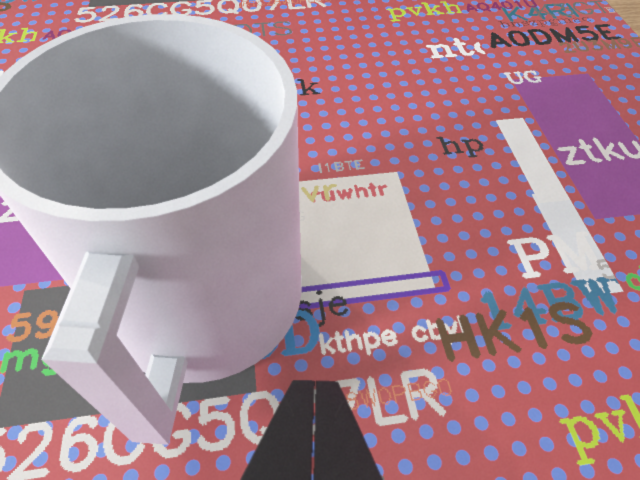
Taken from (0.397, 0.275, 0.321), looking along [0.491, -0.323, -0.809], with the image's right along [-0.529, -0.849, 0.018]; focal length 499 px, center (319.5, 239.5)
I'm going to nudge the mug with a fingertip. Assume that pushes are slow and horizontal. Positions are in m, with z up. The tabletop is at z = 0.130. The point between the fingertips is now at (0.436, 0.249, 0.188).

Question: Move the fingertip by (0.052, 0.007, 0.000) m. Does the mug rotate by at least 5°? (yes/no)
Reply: no

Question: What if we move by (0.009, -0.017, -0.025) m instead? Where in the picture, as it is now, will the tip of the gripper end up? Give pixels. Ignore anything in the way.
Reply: (343, 367)

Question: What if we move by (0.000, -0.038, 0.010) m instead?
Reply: (430, 306)

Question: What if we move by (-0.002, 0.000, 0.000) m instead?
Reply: (318, 394)

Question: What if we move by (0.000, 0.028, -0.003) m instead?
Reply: (221, 448)

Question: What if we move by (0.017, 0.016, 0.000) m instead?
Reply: (233, 365)

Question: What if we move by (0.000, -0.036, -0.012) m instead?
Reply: (412, 342)

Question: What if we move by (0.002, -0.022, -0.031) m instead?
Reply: (367, 381)
